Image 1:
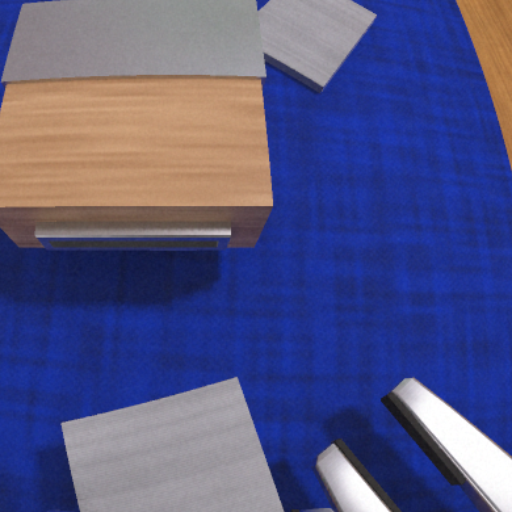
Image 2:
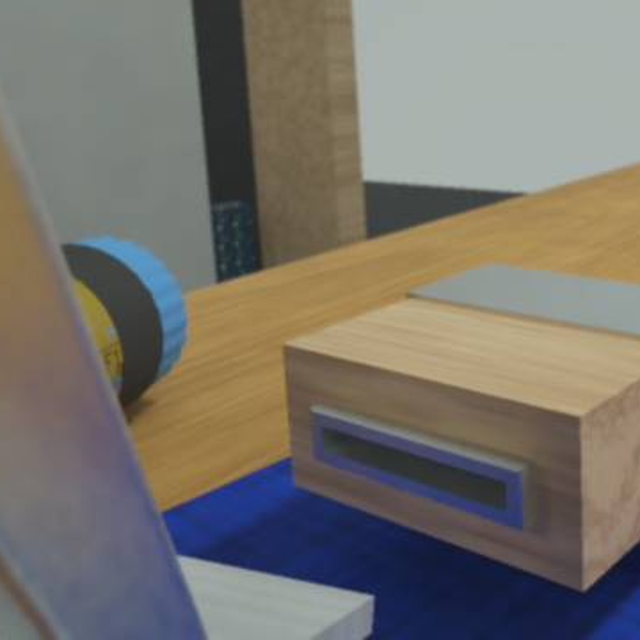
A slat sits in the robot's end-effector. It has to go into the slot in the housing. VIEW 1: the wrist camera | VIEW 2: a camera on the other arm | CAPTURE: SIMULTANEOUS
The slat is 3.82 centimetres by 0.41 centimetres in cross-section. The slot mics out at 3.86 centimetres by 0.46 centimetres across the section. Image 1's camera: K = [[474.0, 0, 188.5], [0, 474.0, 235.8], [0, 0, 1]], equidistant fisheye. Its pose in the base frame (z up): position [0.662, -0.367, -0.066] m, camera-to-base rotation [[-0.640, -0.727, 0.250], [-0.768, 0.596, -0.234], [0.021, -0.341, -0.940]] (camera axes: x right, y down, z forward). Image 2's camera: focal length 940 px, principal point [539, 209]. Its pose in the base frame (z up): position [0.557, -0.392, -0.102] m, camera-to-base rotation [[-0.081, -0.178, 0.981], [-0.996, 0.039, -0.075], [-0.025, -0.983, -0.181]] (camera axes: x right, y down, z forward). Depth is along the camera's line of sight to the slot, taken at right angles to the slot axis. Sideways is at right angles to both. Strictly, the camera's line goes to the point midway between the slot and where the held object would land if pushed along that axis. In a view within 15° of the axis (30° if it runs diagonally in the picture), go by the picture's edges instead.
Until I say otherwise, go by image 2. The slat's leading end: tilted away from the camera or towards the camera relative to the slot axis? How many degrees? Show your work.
If it were straight, the slat would be seen about 60° from end-on
It's seen about 40° from end-on
Its rear end leans 60 - 40 = 20° towards the camera, so its leading end points away from the camera
=> 20° away
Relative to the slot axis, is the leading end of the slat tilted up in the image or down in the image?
down
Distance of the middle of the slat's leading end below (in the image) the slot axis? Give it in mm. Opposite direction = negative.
2.4
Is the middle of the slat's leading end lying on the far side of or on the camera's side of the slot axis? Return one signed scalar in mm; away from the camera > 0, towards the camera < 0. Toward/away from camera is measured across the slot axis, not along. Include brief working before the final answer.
Image 2: leading end at [235, 584], slot at [407, 465]
Image 1: leading end at [149, 403], slot at [132, 244]
Let g be the gap along the axis, d the offset away from image 2's camera, and s the offset downward in image 2
s ≈ 2.4 mm
In image 2 it looks 24.6 mm out along the axis: 0.76 g + 0.65 d - 0.01 s = 24.6
In image 1 it looks 4.2 mm across the axis (right is positive): -0.76 d + 0.65 s = 4.2
Solving: g = 35.4 mm, d = -3.5 mm
=> -3.5
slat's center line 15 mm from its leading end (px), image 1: [168, 471]
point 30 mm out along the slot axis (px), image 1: [129, 378]
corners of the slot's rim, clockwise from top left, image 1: [48, 240], [218, 240], [217, 247], [53, 247]
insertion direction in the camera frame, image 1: [-0.01, -0.94, 0.34]
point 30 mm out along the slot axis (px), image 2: [249, 553]
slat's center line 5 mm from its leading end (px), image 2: [208, 597]
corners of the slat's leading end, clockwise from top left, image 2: [113, 541], [374, 595], [372, 632], [110, 573]
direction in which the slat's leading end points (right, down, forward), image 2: [0.32, 0.07, 0.94]
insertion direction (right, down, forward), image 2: [0.57, -0.16, 0.81]
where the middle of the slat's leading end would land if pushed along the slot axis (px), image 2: [427, 472]
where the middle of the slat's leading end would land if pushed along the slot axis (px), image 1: [151, 244]
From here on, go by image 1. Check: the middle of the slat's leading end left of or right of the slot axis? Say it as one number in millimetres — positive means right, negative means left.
4.2
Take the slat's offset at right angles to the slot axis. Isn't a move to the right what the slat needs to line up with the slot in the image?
No
